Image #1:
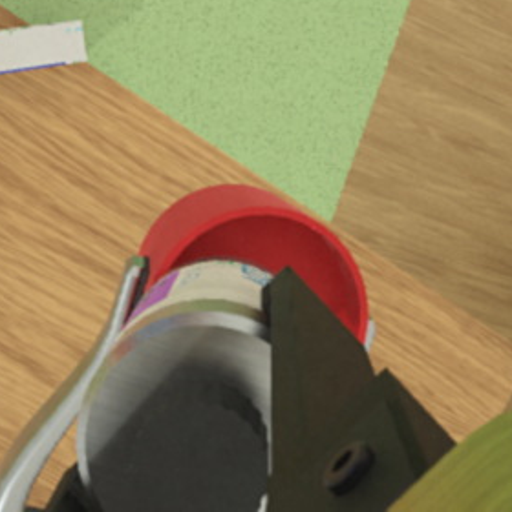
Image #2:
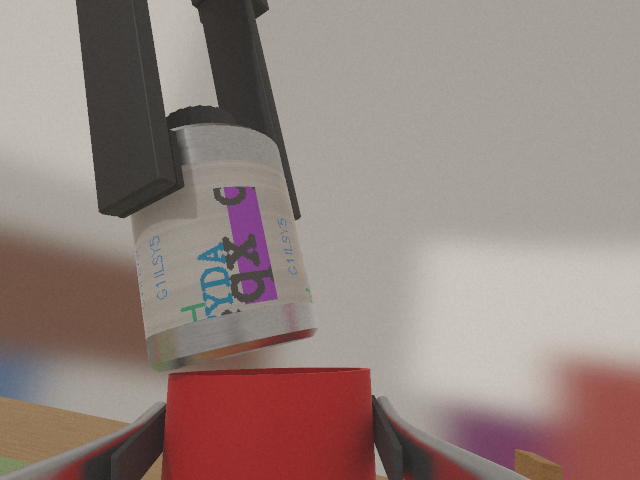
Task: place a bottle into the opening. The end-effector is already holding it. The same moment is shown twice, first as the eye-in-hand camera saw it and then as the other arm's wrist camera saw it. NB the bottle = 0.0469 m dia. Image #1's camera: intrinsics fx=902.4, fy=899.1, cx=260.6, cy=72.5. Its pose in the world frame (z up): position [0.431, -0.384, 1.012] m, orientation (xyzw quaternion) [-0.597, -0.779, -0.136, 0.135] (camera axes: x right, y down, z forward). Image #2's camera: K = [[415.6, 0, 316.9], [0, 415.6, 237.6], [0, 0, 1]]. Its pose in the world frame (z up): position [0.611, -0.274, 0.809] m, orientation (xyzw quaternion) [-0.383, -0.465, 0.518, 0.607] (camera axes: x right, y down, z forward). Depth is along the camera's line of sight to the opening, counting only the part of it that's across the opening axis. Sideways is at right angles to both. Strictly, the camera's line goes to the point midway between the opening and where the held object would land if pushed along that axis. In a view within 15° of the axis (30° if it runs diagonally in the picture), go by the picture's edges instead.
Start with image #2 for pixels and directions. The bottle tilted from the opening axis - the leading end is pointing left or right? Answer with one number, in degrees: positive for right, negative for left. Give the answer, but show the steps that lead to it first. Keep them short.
Leading end at [239, 353]
50 mm back along its center line: [210, 191]
If it were straight, that would be at [244, 189]
The difference has a component of 33.7 px left
At about 3.27 px/mm, that's 33.7 / 3.27 = 10.3 mm
Its back end leans asin(10.3 / 50) = 12° that way, so its leading end points right
Answer: 12
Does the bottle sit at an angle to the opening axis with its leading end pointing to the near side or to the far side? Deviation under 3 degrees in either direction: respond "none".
none
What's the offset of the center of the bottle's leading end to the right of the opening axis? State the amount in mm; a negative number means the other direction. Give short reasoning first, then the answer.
Leading end at [239, 353], opening at [271, 370]
Gap along the axis ≈ 4.9 mm
Pushed straight in, it lands at [238, 372]
Its miss has a component of 33.0 px left
Scale that way ≈ 3.51 px/mm
Offset = 33.0 / 3.51 = 9.4 mm
Answer: -9.4
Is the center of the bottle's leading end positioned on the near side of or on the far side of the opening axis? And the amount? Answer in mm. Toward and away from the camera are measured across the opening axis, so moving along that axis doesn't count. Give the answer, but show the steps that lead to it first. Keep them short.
Image #2: leading end at [239, 353], opening at [271, 370]
Image #1: leading end at [221, 349], opening at [259, 320]
Let g be the gap along the axis, d the offset away from image #2's camera, and s the offset to the right in image #2
s ≈ -9.4 mm
In image #2 it looks 4.7 mm out along the axis: 1.0 g + 0.03 d = 4.7
In image #1 it looks 0.2 mm out along the axis: 0.33 g - 0.69 d + 0.65 s = 0.2
Solving: g = 4.9 mm, d = -6.8 mm
Answer: 6.8 mm to the near side
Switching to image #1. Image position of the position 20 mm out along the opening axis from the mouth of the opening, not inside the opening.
[275, 343]
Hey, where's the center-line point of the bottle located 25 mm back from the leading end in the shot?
[215, 381]
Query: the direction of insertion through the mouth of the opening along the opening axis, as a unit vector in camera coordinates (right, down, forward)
[-0.20, 0.00, 0.98]
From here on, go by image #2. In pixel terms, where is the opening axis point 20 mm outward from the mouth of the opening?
[272, 303]
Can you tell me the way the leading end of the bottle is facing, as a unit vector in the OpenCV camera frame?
[0.22, 0.95, -0.23]
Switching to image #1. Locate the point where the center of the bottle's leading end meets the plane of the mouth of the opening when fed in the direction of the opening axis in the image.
[218, 343]
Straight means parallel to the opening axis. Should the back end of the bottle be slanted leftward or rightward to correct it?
It should be slanted rightward.
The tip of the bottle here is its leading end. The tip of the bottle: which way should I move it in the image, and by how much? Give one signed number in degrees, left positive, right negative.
9°
